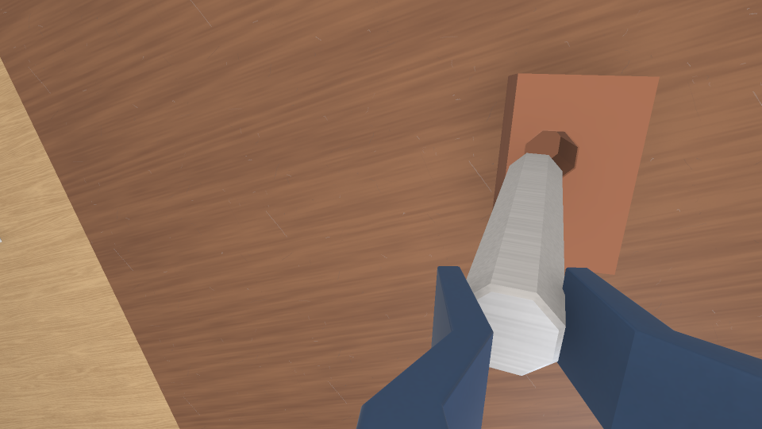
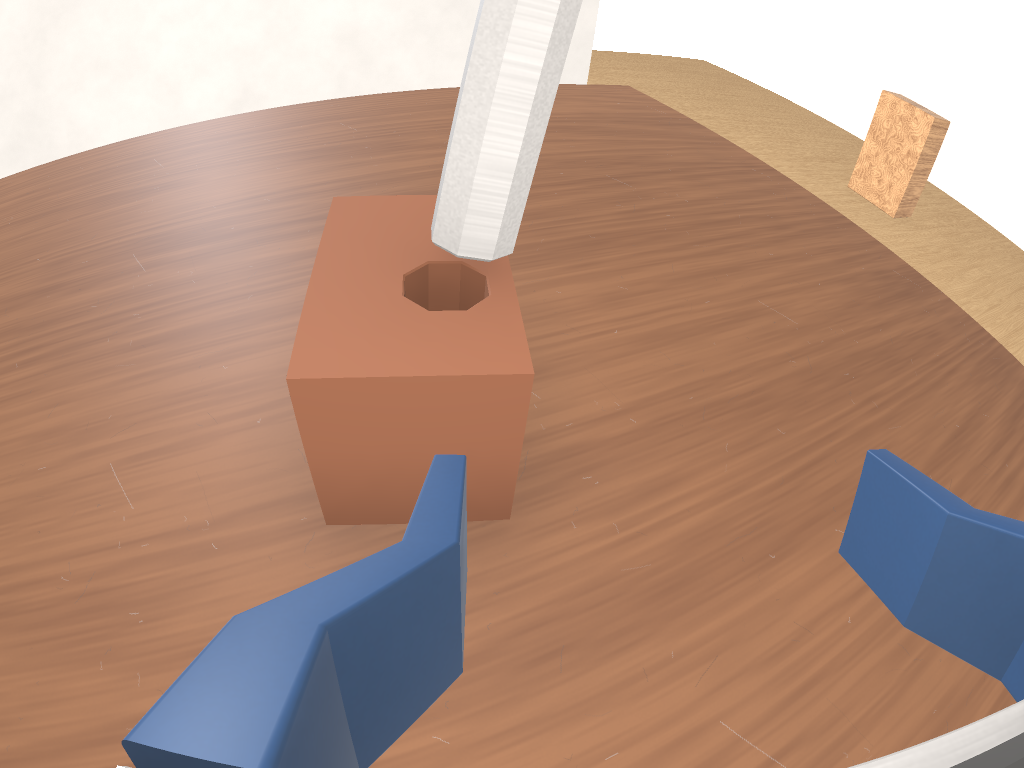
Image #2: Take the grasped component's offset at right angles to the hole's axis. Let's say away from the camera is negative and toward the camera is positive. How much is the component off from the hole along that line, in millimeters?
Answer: -10 mm
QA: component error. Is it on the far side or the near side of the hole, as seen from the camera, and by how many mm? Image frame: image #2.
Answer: Far side, 10 mm
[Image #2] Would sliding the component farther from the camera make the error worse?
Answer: Yes
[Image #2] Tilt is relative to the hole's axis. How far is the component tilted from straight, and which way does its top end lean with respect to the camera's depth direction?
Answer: 6 degrees, top end away from the camera
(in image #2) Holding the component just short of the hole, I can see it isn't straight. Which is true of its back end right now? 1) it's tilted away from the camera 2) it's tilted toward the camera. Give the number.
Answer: 1
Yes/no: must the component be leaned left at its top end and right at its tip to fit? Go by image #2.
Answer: yes
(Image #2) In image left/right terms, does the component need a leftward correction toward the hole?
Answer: Yes
